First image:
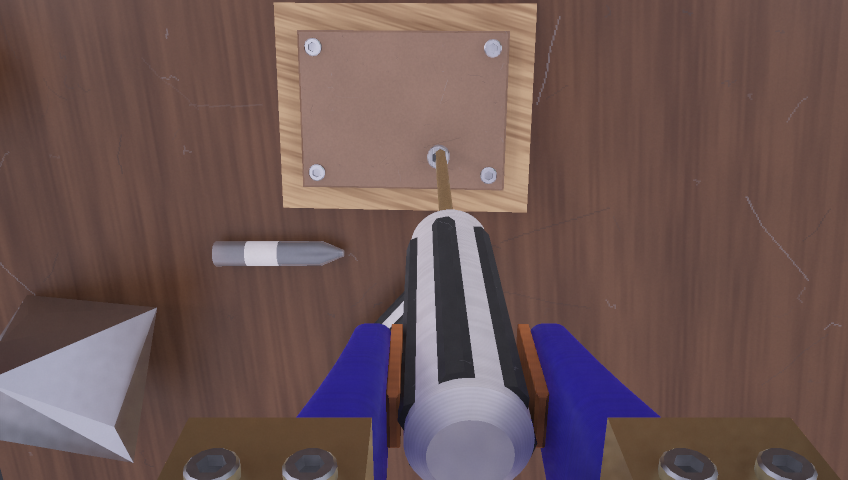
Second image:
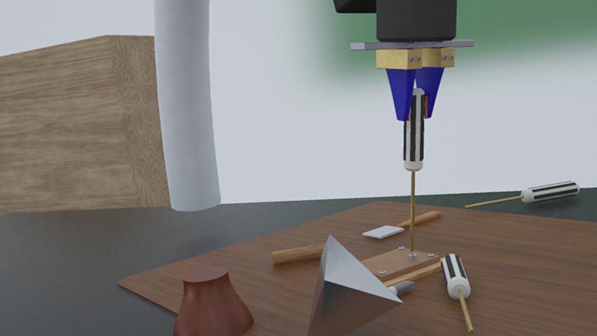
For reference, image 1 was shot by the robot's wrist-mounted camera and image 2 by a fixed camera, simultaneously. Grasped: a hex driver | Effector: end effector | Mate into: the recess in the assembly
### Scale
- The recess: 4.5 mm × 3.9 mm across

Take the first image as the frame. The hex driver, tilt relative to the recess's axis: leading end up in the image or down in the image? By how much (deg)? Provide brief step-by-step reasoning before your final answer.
Leading end at (440, 154)
50 mm back along its center line: (445, 201)
If it were straight, that would be at (434, 180)
The difference has a component of 21.7 px down in the image
At about 3.7 px/mm, that's 21.7 / 3.7 = 5.9 mm
Its tail end leans asin(5.9 / 50) = 7° that way, so its leading end points up in the image
So: 7 degrees up

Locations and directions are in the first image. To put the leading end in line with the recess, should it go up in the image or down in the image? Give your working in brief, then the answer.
Leading end at (440, 154), recess at (438, 157)
Gap along the axis ≈ 2.5 mm
Pushed straight in, it lands at (440, 153)
Its miss has a component of 4.8 px up in the image
Scale that way ≈ 2.95 px/mm
Offset = 4.8 / 2.95 = 1.6 mm
So: down

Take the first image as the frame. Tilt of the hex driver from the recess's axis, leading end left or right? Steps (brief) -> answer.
Leading end at (440, 154)
50 mm back along its center line: (445, 201)
If it were straight, that would be at (434, 180)
The difference has a component of 10.9 px right
At about 3.76 px/mm, that's 10.9 / 3.76 = 2.9 mm
Its tail end leans asin(2.9 / 50) = 3° that way, so its leading end points left
So: left
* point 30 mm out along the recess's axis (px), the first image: (434, 172)
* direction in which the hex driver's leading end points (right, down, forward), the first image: [0.00, -0.38, 0.93]
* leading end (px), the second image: (411, 251)
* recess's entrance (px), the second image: (412, 254)
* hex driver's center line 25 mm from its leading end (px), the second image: (412, 225)
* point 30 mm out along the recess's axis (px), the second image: (409, 223)
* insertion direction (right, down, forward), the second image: [0.13, 0.98, 0.14]
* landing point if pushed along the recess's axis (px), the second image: (412, 253)

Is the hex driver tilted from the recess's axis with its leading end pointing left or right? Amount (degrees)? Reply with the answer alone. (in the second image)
7 degrees left

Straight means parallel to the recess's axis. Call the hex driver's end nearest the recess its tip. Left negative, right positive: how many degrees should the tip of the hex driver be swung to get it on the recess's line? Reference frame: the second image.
7°
